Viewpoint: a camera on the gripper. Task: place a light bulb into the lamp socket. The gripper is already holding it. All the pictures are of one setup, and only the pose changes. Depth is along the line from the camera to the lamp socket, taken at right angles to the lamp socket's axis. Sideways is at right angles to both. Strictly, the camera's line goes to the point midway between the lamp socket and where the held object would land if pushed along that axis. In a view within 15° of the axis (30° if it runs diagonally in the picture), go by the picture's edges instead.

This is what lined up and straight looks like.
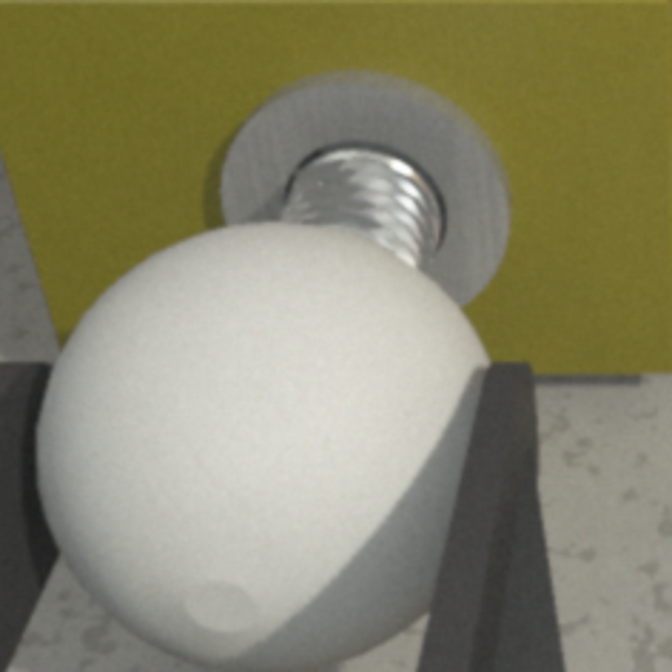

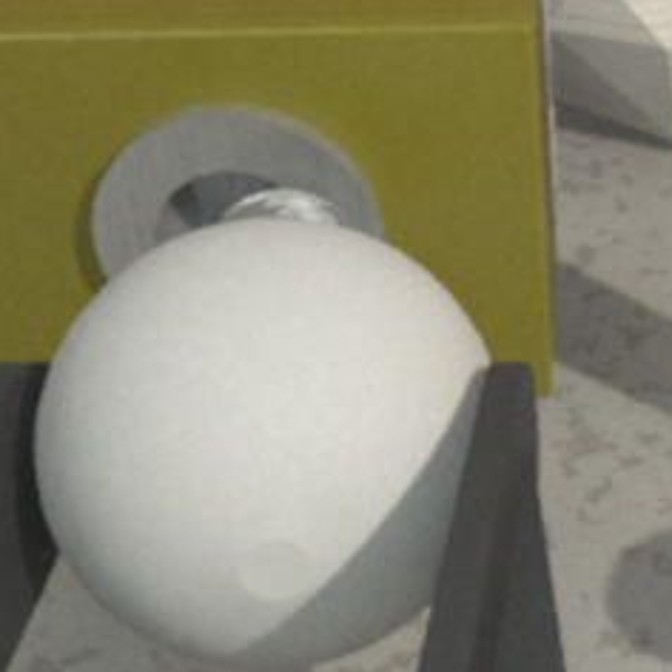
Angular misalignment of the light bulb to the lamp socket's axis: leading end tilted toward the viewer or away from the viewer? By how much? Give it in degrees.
away, 8 degrees
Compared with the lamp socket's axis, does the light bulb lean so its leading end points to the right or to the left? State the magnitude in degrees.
left, 6 degrees
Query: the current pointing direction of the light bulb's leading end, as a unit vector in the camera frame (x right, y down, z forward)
[-0.23, -0.44, 0.87]

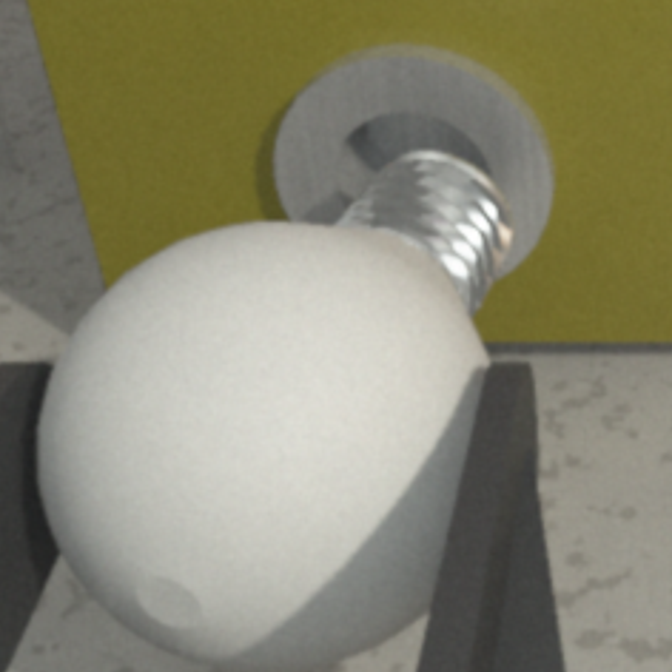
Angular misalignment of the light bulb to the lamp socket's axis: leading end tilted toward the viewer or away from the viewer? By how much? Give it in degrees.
toward, 5 degrees
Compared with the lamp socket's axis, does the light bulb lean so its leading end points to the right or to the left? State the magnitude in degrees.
right, 12 degrees
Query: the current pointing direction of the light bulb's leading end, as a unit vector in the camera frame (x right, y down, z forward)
[0.22, -0.56, 0.80]
